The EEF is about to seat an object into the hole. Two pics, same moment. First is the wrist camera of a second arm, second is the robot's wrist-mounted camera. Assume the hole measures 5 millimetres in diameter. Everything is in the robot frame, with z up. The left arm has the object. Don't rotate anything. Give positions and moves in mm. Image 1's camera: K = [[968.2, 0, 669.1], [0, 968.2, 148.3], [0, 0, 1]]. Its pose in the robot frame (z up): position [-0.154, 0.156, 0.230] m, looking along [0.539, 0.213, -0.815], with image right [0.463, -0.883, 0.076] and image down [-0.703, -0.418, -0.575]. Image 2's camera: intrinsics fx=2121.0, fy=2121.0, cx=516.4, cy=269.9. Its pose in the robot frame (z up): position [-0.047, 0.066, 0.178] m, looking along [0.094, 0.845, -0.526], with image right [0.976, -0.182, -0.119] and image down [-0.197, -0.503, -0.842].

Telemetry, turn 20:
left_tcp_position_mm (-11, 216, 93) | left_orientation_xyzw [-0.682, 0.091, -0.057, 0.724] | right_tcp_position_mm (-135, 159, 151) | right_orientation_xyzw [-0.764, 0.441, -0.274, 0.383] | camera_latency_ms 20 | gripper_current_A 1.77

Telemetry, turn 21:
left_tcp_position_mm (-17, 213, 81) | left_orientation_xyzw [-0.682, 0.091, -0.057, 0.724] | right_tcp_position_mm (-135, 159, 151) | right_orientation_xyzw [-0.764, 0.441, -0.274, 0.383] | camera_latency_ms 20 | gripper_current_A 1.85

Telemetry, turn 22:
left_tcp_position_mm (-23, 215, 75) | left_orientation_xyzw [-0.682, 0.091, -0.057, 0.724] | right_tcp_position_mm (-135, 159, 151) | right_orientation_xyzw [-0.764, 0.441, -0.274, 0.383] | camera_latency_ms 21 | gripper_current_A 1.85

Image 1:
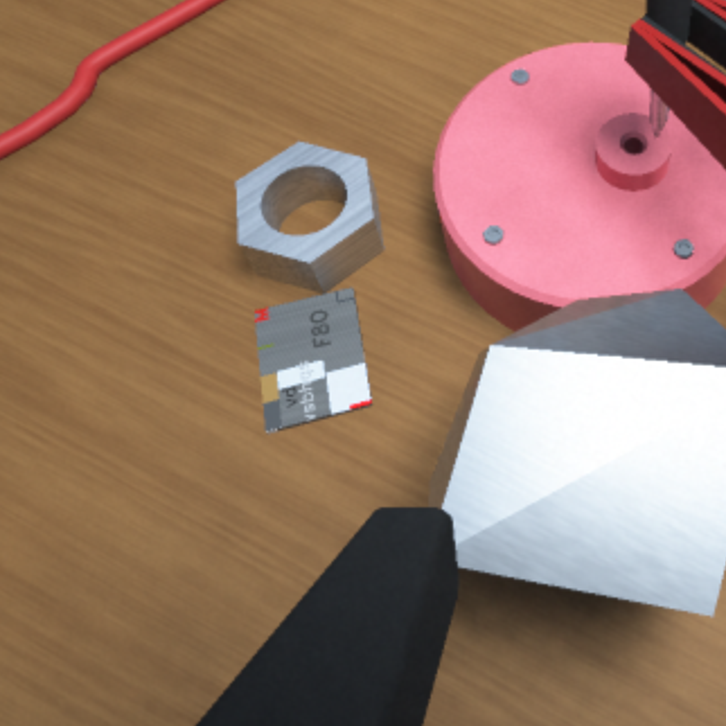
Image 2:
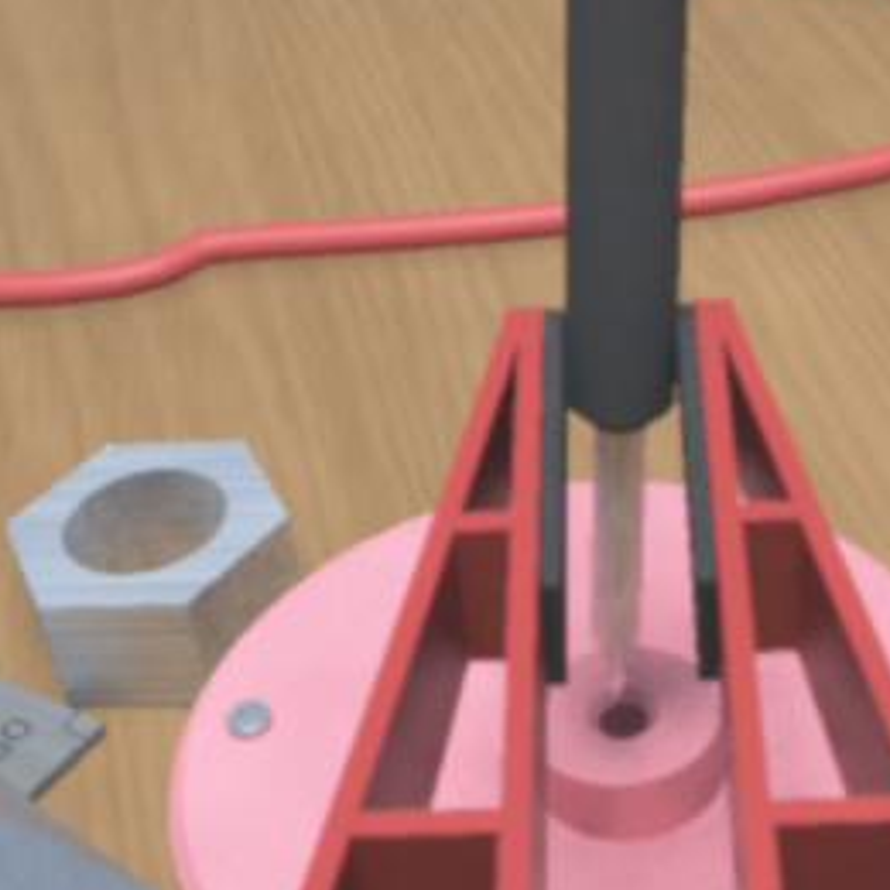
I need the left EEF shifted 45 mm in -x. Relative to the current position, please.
(-45, 0, 0)
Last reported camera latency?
21 ms
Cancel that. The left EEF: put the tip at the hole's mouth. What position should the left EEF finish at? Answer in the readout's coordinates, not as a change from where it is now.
(-22, 222, 66)
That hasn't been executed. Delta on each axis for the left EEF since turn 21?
(-6, 2, -6)
